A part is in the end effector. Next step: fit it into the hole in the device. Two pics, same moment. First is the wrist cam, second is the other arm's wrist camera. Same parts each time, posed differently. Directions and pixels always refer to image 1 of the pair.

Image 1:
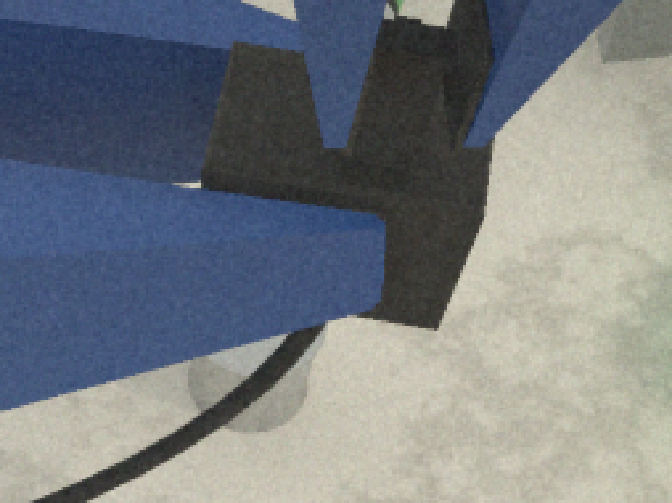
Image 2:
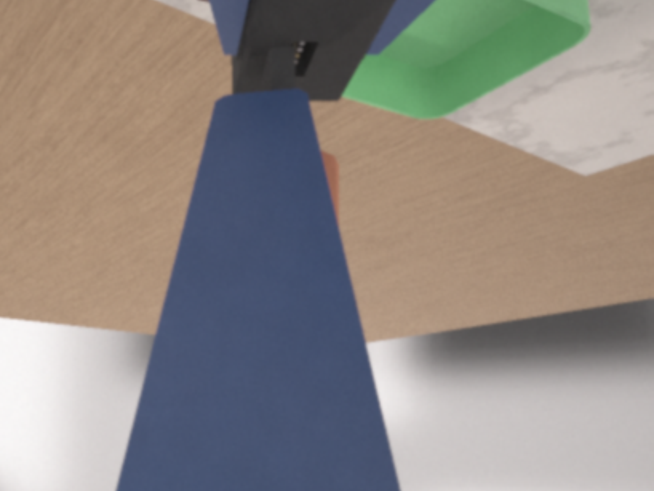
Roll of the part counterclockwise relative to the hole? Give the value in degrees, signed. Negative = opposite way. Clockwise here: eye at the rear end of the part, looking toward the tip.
0.9
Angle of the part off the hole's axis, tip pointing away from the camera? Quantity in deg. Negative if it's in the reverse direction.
0.1
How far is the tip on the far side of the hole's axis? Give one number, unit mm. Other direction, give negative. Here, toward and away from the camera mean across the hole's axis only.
-4.2

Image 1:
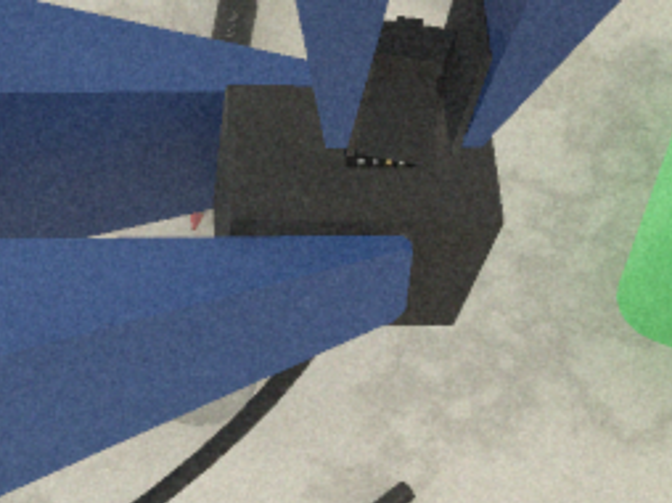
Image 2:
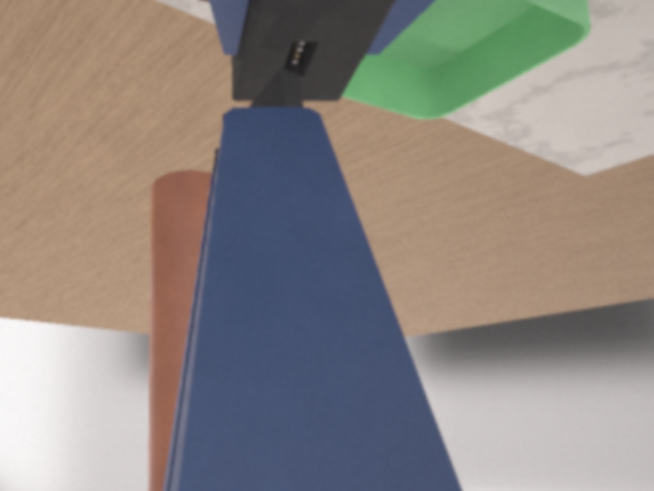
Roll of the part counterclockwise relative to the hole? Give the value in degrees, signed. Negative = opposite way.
-24.7
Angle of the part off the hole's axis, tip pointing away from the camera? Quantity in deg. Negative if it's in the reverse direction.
5.0
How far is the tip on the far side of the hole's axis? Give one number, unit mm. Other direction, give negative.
-4.8

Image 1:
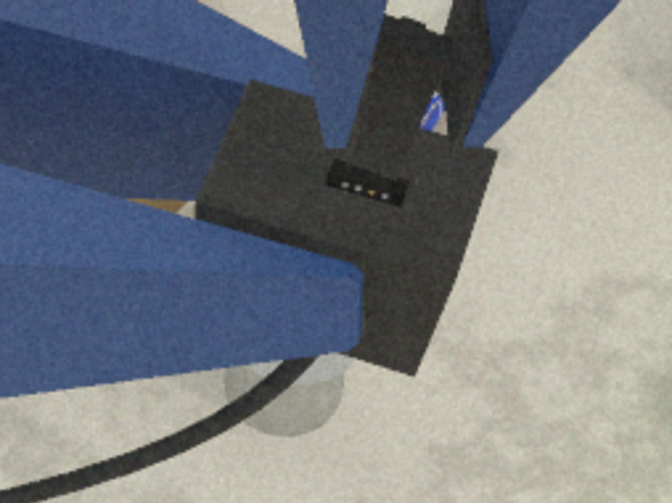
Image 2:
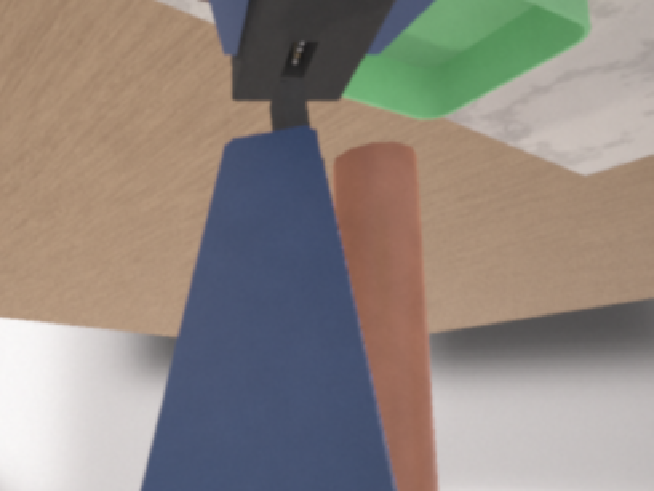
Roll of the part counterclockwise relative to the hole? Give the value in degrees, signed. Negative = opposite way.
1.1
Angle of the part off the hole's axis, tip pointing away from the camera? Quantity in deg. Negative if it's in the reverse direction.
-6.6
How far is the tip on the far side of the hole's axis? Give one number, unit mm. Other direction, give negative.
-3.1
